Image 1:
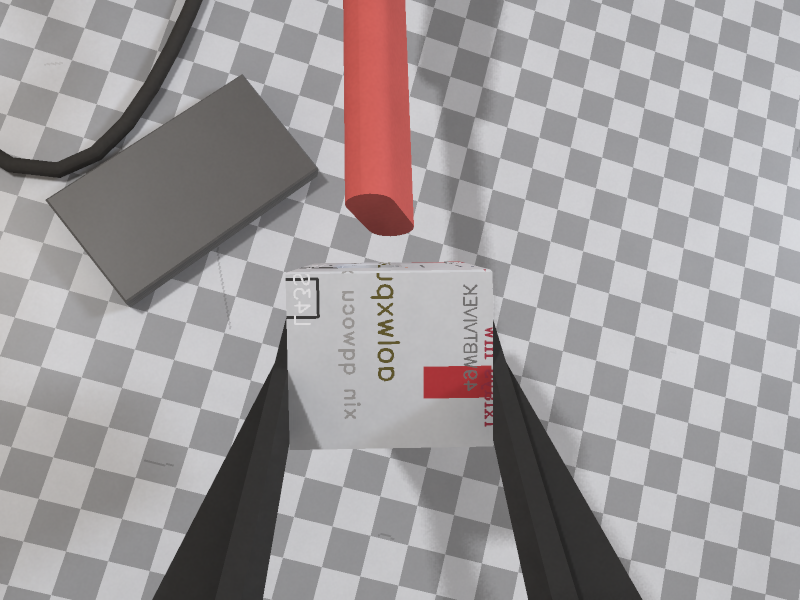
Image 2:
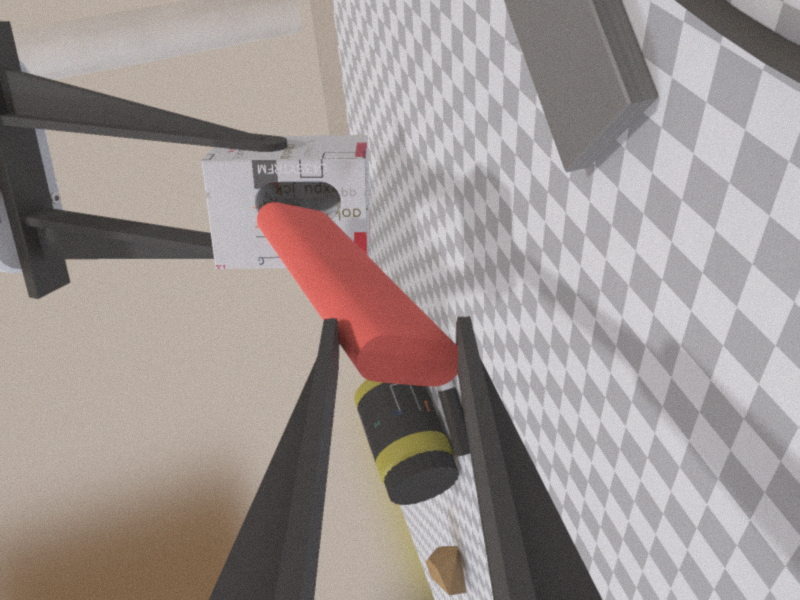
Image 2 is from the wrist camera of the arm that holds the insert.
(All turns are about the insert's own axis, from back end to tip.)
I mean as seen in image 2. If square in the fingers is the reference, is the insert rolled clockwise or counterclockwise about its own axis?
clockwise
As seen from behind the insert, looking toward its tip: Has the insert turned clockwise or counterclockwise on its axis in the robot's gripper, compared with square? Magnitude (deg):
clockwise, 19°
